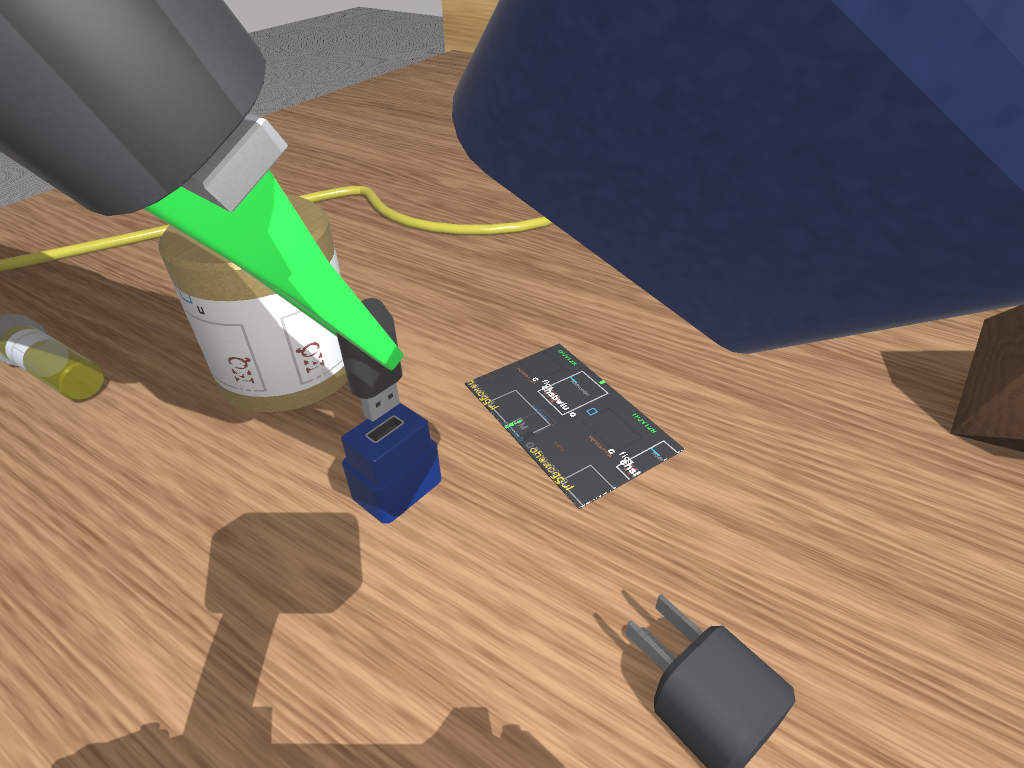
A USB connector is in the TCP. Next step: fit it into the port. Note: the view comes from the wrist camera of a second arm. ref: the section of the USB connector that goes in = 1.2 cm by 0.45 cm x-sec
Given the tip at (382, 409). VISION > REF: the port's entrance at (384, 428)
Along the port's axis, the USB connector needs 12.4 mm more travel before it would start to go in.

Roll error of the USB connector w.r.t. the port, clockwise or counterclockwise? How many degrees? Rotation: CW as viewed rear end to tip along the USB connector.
0°
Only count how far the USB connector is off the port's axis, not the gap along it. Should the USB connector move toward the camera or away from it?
away
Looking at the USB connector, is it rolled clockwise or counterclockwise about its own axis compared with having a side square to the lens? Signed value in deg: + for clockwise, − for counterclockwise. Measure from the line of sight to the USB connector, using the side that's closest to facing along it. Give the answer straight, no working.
-33
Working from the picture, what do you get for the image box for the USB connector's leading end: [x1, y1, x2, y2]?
[364, 397, 400, 422]
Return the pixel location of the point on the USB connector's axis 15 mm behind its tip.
(375, 375)
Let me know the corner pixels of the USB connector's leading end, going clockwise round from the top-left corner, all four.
(364, 416), (391, 397), (400, 403), (372, 422)
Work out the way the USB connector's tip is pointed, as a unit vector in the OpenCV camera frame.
[0.01, 0.76, 0.65]
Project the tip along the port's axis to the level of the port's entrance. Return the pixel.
(387, 435)
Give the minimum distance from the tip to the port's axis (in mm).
3.7
